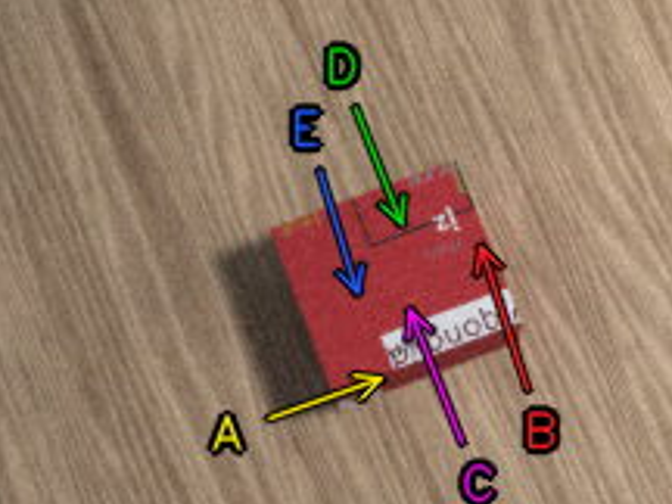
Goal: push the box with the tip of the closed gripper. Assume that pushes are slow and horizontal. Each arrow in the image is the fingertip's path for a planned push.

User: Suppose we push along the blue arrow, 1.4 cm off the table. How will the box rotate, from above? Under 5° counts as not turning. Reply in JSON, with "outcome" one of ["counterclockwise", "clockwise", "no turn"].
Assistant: {"outcome": "counterclockwise"}
